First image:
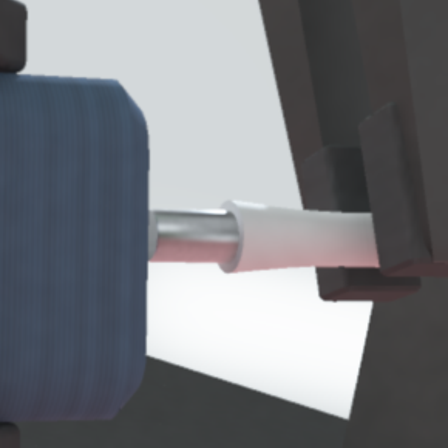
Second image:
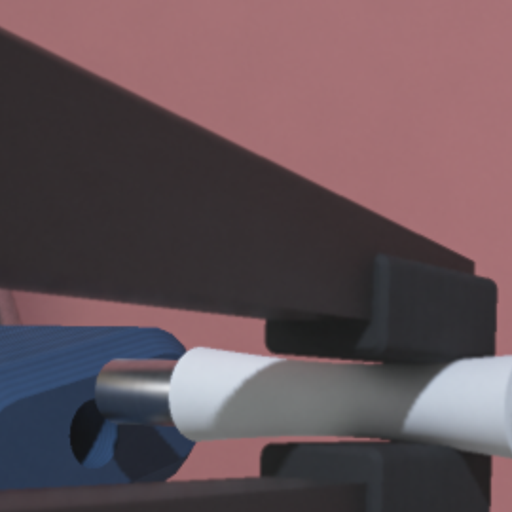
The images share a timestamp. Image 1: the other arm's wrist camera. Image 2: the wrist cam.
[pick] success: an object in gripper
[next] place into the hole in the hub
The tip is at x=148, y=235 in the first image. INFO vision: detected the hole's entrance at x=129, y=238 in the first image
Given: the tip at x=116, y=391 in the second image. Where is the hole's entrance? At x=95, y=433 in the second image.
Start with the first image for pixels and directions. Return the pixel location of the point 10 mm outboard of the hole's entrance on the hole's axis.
x=221, y=240
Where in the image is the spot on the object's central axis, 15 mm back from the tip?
x=279, y=238
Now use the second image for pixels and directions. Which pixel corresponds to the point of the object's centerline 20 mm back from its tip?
x=310, y=398
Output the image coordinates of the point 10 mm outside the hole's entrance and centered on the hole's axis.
x=185, y=438
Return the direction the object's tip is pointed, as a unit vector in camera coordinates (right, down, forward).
[-0.90, -0.03, 0.43]
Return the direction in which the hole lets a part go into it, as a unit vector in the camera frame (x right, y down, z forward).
[-0.90, -0.03, 0.43]
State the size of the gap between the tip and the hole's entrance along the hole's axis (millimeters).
3.5
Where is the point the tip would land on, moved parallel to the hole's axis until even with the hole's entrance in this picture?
x=85, y=389
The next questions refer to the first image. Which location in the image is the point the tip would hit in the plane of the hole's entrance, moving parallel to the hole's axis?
x=116, y=234
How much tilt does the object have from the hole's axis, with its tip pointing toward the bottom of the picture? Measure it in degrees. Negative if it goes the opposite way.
0
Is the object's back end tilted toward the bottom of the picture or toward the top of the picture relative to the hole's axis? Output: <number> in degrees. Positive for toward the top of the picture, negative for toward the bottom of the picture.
0
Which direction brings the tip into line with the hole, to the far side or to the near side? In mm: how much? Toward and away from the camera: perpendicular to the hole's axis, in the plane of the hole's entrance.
4.1 mm to the near side
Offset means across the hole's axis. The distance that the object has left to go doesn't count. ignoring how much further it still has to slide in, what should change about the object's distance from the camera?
make it closer
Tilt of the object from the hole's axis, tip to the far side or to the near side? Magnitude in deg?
0°
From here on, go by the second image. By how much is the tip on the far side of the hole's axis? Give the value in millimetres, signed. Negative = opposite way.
-1.5
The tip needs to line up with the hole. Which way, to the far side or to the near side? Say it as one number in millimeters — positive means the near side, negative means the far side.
-1.5
